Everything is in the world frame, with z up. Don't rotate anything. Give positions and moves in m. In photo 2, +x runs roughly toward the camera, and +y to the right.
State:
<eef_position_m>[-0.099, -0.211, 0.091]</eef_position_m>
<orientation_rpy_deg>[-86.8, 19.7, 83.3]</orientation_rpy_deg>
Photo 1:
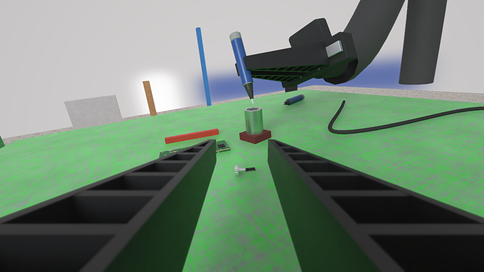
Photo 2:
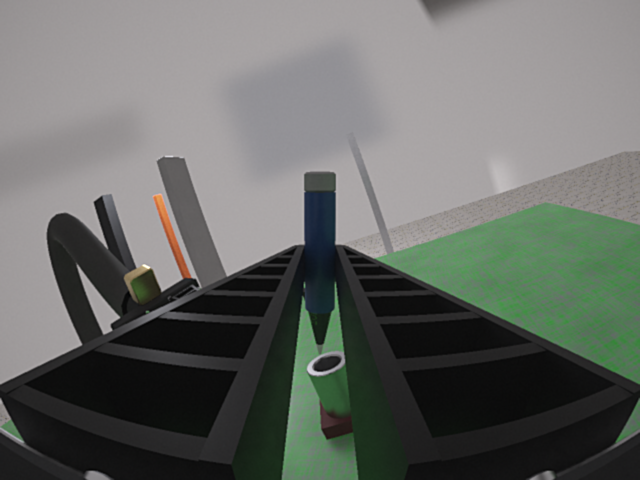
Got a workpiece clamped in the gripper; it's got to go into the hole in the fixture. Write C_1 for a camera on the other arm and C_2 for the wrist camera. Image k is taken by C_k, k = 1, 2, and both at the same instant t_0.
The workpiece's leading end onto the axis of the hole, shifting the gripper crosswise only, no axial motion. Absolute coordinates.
[-0.099, -0.209, 0.091]

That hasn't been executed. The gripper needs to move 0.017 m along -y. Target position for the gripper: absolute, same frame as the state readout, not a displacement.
[-0.099, -0.228, 0.091]
